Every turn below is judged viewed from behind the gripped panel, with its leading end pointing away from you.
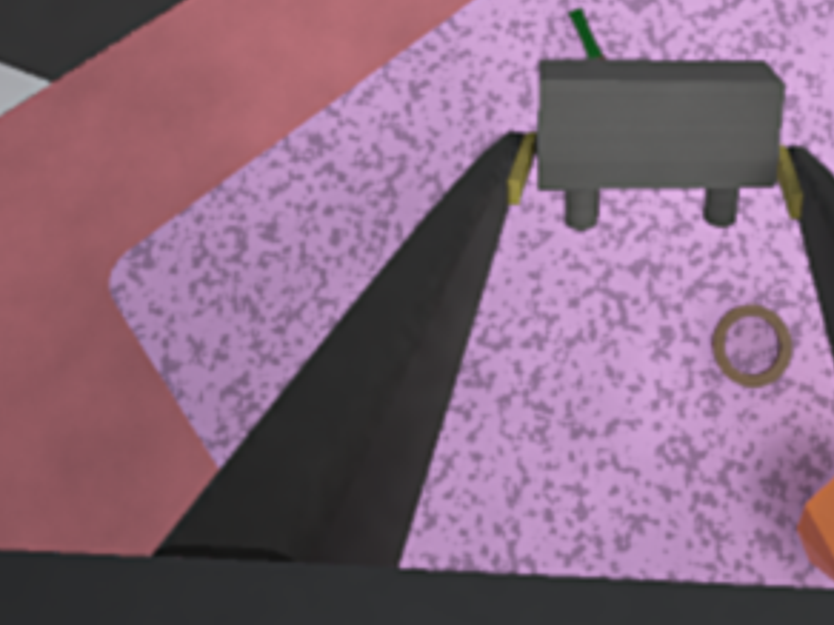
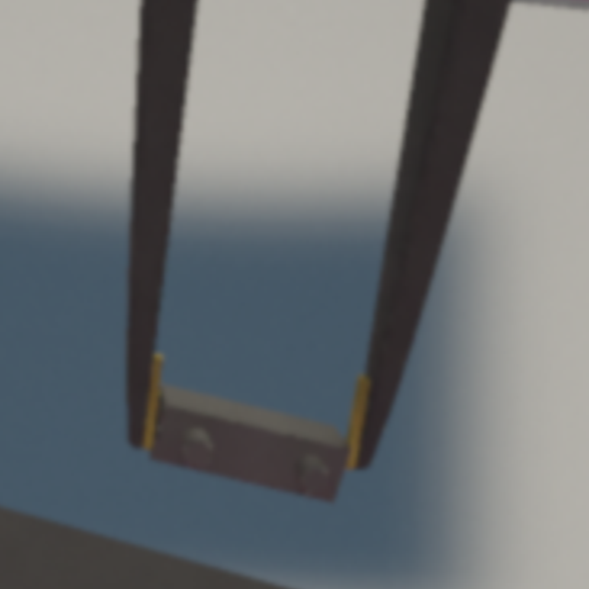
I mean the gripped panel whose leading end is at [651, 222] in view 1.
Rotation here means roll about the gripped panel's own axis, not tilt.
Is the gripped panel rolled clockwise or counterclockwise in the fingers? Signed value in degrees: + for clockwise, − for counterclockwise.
-8.2
